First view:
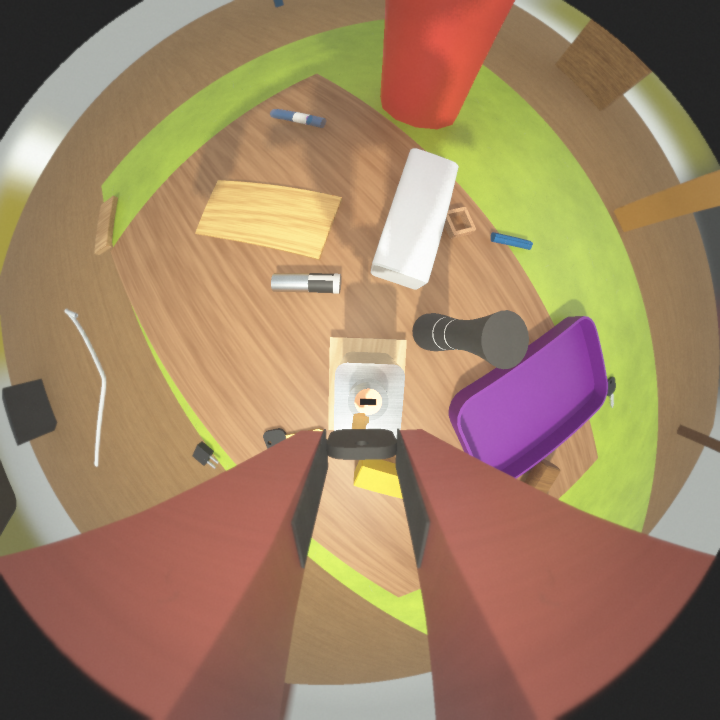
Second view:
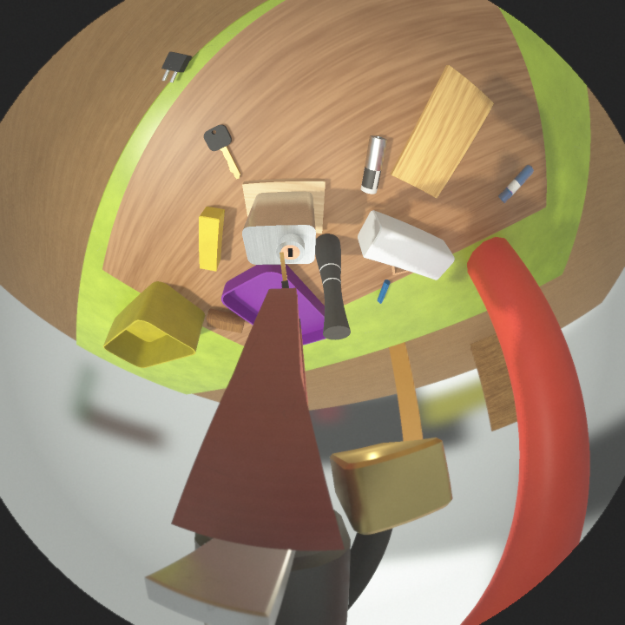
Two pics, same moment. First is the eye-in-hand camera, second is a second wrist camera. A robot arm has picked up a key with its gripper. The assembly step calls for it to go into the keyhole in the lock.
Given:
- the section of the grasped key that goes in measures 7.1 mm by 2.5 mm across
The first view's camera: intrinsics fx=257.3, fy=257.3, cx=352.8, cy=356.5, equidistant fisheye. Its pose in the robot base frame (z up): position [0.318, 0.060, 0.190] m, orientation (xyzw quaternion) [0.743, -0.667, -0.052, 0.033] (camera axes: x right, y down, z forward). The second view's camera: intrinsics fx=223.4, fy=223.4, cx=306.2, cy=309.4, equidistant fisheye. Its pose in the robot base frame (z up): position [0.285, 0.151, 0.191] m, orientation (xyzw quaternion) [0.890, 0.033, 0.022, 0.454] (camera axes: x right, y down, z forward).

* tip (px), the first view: [361, 415]
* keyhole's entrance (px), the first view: [368, 401]
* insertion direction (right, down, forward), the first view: [0.03, -0.12, 0.99]
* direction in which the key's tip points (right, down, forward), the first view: [0.03, 0.02, 1.00]
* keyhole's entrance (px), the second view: [290, 252]
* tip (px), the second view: [281, 253]
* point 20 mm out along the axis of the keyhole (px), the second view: [289, 272]
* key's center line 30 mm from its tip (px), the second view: [285, 286]
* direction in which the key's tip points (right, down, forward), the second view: [-0.15, -0.80, 0.58]
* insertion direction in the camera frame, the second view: [-0.01, -0.81, 0.59]
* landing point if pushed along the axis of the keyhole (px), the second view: [282, 249]
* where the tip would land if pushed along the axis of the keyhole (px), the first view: [361, 412]
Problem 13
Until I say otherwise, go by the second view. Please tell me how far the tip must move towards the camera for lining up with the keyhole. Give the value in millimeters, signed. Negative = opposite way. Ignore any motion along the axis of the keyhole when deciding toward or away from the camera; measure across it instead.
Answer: -2.3
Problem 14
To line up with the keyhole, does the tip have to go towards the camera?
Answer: no
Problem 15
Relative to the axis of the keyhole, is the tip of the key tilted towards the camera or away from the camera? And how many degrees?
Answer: away, 1°
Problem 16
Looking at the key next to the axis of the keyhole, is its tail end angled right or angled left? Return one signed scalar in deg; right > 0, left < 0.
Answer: +8
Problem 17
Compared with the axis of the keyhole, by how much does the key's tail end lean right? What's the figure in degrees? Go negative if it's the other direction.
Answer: +8
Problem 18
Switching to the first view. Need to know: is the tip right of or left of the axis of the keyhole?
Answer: left
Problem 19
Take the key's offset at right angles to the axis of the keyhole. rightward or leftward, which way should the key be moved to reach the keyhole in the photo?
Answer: rightward
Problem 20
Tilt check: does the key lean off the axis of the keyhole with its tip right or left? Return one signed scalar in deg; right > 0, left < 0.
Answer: -1
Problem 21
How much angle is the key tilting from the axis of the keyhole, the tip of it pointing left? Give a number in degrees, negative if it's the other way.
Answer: +1
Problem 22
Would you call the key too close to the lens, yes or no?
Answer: No
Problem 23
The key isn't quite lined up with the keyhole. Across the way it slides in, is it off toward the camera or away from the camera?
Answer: away
